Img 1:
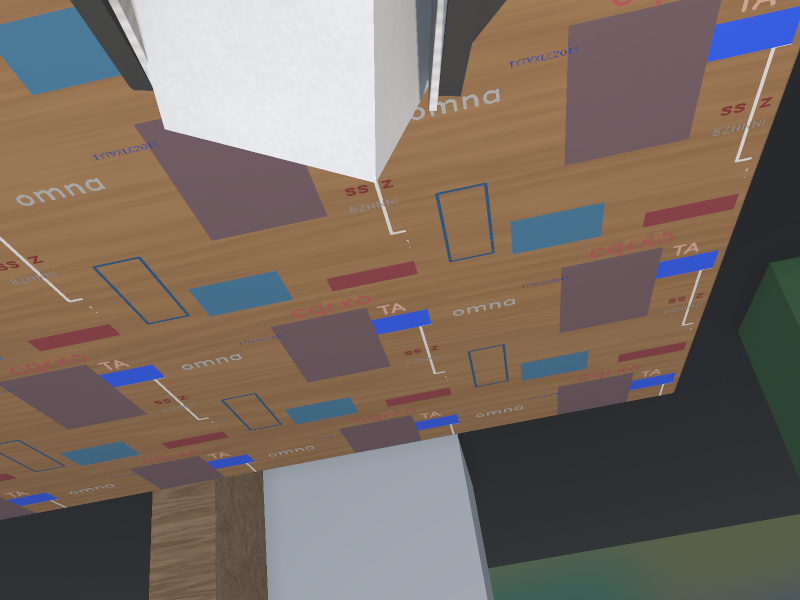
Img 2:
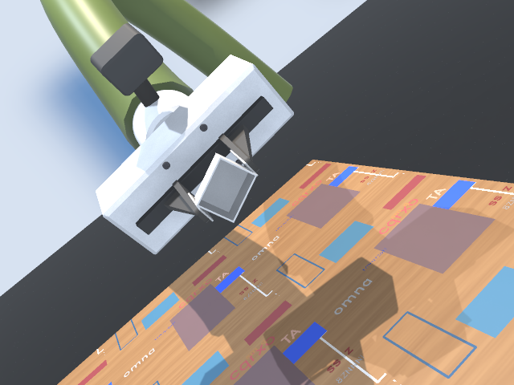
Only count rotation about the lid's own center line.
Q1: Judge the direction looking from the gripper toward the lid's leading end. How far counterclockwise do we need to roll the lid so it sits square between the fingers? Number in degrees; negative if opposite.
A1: 19

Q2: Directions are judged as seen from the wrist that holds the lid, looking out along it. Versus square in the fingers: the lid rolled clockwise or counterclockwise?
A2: Clockwise

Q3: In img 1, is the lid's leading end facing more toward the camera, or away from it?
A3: Away

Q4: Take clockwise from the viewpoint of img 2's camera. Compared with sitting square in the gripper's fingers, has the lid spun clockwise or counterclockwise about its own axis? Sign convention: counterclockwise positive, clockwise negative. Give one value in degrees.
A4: 19

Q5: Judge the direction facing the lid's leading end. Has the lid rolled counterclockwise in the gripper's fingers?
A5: Yes

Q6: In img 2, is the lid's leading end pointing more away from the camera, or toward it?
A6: Toward
